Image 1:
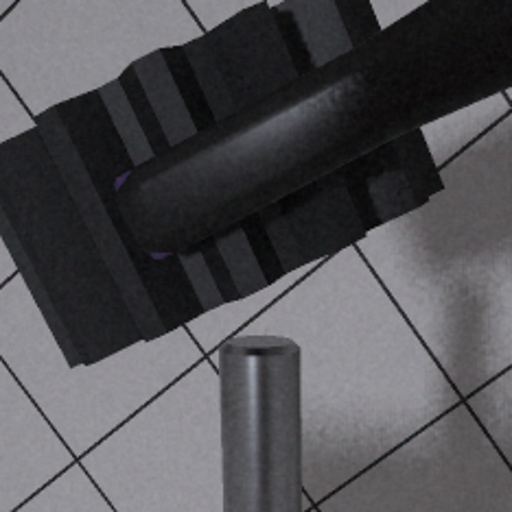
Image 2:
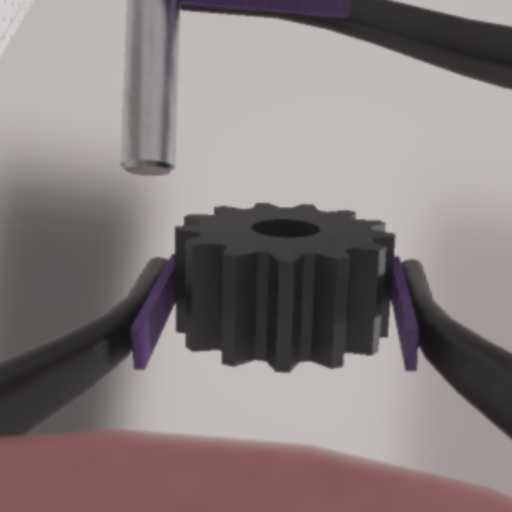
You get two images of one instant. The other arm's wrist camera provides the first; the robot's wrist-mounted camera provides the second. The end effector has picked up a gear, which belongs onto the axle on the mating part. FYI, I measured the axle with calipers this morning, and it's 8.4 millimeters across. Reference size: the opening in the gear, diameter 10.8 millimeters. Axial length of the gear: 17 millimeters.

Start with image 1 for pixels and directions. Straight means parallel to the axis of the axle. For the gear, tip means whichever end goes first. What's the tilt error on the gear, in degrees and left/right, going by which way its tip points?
25° right
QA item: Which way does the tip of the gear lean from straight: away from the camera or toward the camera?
The tip leans 4° toward the camera.
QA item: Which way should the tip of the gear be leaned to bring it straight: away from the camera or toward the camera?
The tip should be leaned 4° away from the camera.
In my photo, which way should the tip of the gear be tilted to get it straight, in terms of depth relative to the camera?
Away from the camera
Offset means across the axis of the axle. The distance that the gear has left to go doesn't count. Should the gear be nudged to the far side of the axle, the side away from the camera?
Yes
